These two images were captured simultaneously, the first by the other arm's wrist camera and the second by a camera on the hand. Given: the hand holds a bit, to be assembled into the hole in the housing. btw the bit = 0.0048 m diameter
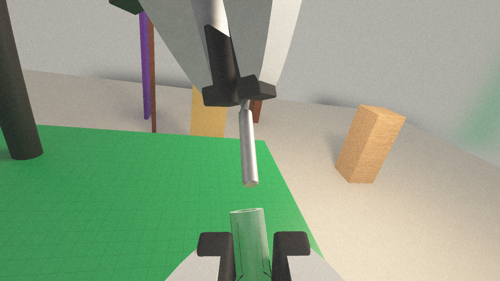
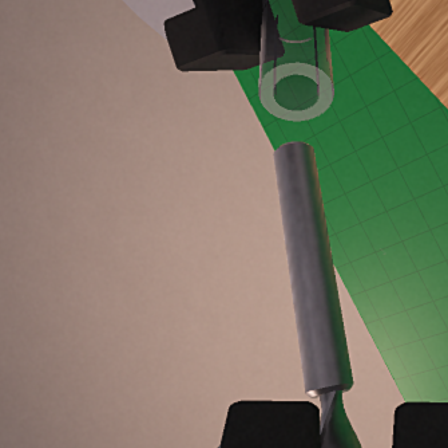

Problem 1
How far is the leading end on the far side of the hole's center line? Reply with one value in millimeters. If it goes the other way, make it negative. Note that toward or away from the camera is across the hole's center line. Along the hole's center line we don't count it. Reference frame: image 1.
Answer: 2
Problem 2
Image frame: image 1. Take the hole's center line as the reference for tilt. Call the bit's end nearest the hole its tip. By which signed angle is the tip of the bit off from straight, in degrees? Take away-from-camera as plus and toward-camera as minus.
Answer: -19°
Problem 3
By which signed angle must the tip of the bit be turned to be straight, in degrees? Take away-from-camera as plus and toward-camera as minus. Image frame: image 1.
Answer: +19°
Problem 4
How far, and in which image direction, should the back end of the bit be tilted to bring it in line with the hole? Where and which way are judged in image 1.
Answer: 3° to the left
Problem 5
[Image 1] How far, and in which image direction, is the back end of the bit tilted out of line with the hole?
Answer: 3° to the right
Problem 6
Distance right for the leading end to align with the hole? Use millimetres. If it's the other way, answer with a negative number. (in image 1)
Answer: -2
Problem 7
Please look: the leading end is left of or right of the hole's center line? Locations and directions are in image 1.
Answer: Right
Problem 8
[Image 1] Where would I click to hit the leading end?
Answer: (250, 185)
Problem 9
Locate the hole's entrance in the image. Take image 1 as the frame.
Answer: (246, 210)
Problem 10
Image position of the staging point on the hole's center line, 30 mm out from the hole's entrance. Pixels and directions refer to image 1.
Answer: (234, 106)
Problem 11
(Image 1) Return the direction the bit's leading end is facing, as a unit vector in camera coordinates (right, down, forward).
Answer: [0.07, 0.84, -0.53]
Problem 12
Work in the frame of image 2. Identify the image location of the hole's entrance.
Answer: (296, 93)
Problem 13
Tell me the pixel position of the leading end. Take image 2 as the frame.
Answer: (293, 149)
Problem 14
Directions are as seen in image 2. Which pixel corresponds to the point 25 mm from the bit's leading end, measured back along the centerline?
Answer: (327, 372)
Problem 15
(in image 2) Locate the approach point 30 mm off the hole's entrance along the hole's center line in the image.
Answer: (301, 316)
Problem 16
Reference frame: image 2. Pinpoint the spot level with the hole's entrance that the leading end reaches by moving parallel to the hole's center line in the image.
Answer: (292, 112)
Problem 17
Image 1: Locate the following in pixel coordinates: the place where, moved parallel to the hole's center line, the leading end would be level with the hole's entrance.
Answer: (253, 208)
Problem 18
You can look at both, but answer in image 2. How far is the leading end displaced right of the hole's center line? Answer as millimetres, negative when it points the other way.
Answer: -1
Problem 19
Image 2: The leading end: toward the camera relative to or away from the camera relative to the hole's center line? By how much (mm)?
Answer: Away, 3 mm
